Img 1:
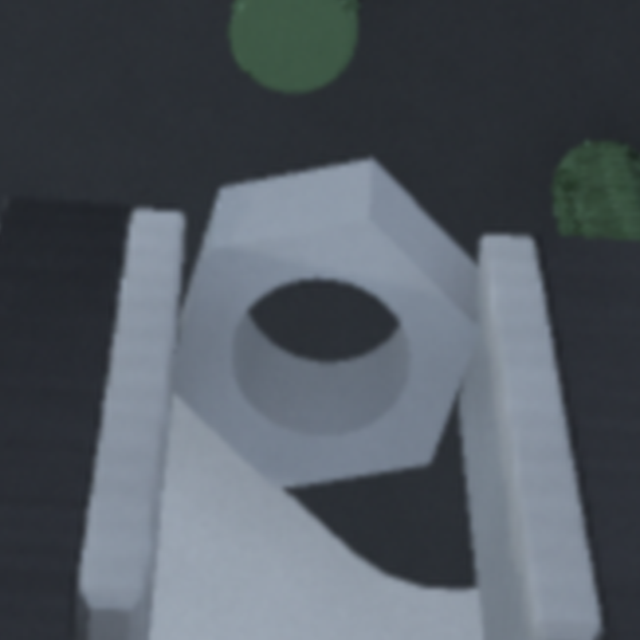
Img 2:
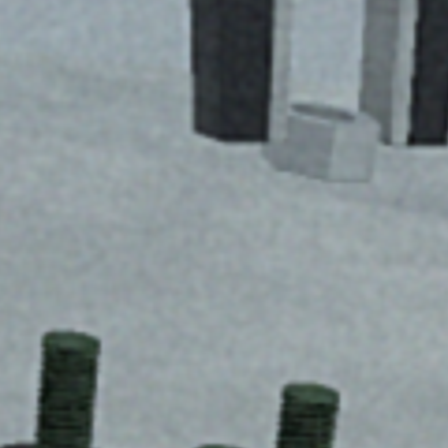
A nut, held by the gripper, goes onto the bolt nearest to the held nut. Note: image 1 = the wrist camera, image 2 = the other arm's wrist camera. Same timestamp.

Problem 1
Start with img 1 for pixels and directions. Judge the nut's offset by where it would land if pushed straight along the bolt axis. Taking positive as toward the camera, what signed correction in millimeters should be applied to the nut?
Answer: +0.8 mm
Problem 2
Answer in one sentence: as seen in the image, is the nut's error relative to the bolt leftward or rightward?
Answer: Its error is rightward.
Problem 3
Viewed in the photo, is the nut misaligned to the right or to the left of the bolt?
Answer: Right
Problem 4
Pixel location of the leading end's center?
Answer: (326, 288)
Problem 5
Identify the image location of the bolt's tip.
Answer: (293, 37)
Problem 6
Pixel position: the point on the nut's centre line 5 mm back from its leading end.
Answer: (322, 338)
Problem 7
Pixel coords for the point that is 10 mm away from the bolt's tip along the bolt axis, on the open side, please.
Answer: (285, 105)
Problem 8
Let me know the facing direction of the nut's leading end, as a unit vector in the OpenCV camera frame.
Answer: [0.09, -0.35, 0.93]
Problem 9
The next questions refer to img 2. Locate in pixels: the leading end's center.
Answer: (315, 167)
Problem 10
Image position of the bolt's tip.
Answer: (311, 390)
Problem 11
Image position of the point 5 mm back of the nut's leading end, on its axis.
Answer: (321, 127)
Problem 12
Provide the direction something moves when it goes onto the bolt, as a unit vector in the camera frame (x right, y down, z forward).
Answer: [-0.15, 0.93, 0.34]
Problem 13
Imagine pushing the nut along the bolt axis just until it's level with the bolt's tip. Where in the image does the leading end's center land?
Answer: (288, 388)
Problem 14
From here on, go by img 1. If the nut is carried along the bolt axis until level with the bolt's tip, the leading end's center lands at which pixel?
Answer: (339, 53)
